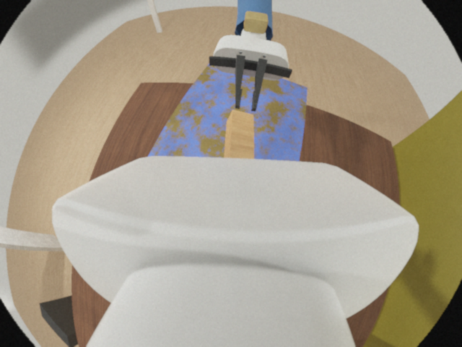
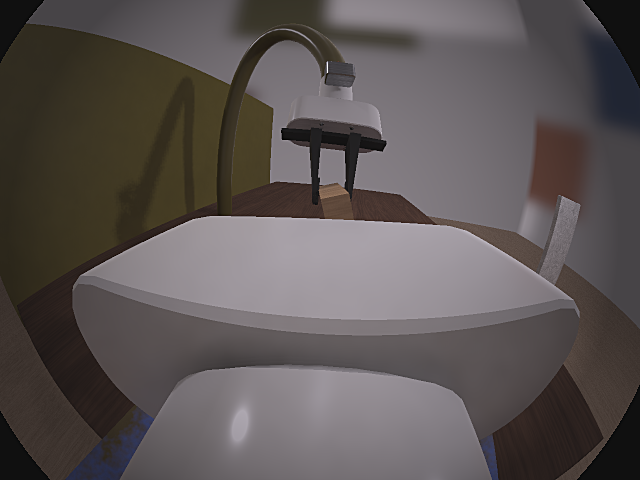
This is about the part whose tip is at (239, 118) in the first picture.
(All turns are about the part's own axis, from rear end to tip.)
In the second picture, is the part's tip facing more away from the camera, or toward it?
toward
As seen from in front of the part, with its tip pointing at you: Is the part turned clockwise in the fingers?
no
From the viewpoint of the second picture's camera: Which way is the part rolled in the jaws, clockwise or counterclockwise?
counterclockwise
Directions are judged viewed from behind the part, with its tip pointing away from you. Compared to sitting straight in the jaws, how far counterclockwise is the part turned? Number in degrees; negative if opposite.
-18
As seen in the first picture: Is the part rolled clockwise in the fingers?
yes
